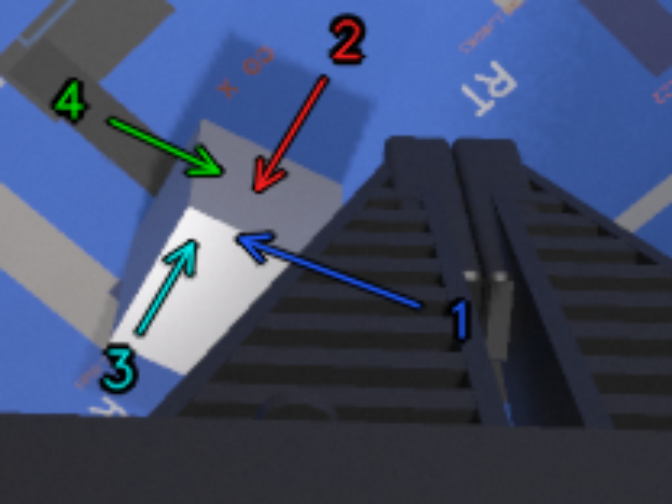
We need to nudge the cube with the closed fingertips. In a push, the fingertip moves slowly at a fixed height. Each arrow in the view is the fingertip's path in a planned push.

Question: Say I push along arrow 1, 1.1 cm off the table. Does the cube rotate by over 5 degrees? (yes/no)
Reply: no
